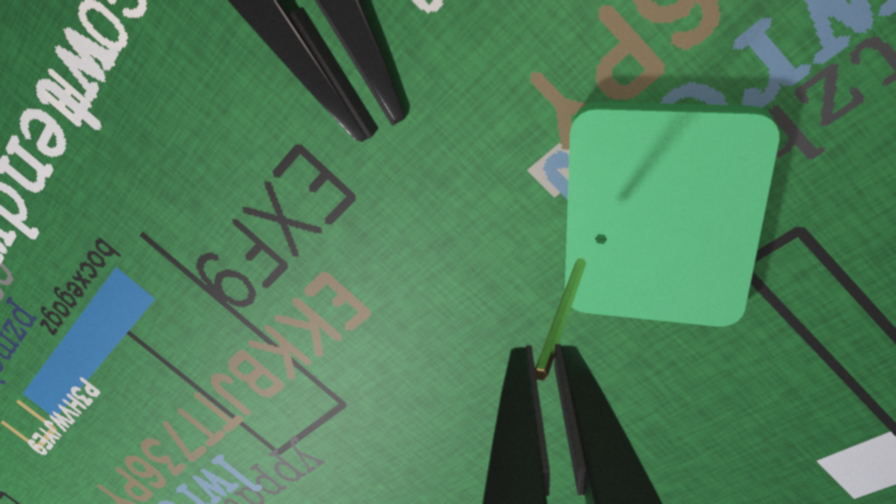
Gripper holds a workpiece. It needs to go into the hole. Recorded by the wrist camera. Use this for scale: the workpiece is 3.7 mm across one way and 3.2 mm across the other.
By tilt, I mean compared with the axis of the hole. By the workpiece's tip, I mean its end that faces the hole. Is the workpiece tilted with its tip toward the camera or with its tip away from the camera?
It's tilted 8° with its tip away from the camera.
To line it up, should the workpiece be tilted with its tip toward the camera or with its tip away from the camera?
Tilt it 8° with its tip toward the camera.
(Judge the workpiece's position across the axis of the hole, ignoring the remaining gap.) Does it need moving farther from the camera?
No.
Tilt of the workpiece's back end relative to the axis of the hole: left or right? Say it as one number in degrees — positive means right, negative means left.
-4
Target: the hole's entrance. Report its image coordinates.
(601, 239)
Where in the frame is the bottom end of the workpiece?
(580, 262)
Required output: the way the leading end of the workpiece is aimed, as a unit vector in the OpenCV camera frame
[0.31, -0.38, 0.87]
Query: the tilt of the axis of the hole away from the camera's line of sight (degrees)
30
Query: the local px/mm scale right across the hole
2.9
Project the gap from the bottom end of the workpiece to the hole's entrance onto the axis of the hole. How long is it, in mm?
15.4 mm
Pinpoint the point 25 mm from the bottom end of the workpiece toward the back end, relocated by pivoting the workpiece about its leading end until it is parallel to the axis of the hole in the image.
(573, 305)
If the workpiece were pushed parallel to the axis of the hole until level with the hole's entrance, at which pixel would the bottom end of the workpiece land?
(585, 239)
